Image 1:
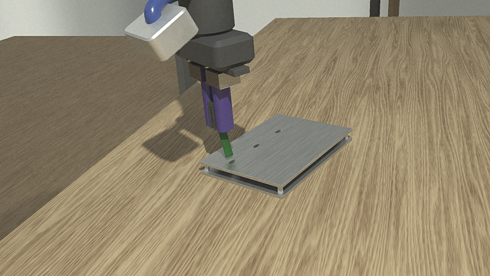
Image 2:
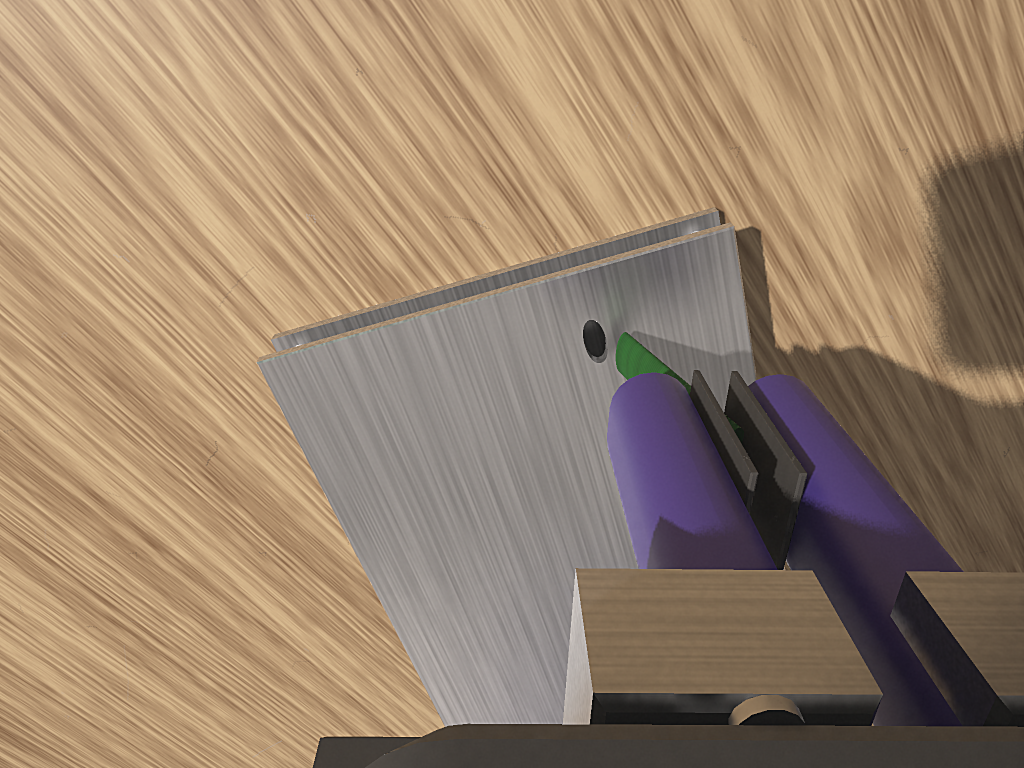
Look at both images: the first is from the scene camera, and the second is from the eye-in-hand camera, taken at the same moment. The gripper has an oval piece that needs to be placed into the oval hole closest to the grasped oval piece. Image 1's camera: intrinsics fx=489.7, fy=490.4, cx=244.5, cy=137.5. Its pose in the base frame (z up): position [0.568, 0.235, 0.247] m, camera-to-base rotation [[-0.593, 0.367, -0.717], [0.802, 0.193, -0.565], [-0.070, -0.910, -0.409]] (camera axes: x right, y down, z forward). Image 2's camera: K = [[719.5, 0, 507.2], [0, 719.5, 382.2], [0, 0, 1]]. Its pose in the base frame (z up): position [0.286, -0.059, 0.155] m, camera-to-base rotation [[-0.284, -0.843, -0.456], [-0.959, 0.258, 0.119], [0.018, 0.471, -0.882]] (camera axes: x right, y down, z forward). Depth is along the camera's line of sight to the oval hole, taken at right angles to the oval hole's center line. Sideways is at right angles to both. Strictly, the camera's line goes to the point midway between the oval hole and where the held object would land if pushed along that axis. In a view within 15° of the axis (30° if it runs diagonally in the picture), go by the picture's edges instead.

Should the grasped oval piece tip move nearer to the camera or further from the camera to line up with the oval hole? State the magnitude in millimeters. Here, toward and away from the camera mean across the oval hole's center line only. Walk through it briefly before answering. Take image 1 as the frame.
Image 1: tip at (229, 156), oval hole at (232, 161)
Image 2: tip at (623, 352), oval hole at (595, 341)
Let g be the gap along the axis, d the offset away from image 1's camera, and s the offset to the right in image 1
s ≈ -2.5 mm
In image 1 it looks 6.0 mm out along the axis: 0.89 g + 0.45 d = 6.0
In image 2 it looks 5.0 mm across the axis (right is positive): 0.62 d - 0.78 s = 5.0
Solving: g = 4.3 mm, d = 4.9 mm
=> 4.9 mm nearer
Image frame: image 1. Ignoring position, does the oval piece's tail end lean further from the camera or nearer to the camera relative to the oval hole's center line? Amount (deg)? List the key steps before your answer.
If it were straight, the oval piece would be seen about 64° from end-on
It's seen about 74° from end-on
Its tail end leans 74 - 64 = 10° further from the camera, so its tip points nearer to the camera
=> 10° further
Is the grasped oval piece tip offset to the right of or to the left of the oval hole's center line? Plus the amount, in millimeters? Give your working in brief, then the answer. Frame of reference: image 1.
Tip at (229, 156), oval hole at (232, 161)
Gap along the axis ≈ 4.2 mm
Pushed straight in, it lands at (230, 159)
Its miss has a component of 2.3 px to the left
Scale that way ≈ 0.95 px/mm
Offset = 2.3 / 0.95 = 2.4 mm
=> 2.4 mm left
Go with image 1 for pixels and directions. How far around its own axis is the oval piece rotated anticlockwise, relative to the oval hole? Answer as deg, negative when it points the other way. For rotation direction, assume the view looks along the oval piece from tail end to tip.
-18
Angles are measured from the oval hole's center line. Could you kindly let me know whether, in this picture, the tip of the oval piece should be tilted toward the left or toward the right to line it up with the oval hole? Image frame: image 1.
The tip should be tilted toward the left.
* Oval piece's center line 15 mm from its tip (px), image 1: (225, 142)
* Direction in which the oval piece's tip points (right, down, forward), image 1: [0.26, 0.93, 0.25]
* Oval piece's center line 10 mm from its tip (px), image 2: (643, 371)
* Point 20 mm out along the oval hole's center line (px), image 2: (608, 386)
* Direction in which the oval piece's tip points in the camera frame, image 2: [-0.25, -0.40, 0.88]
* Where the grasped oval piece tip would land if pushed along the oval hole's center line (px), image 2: (620, 344)
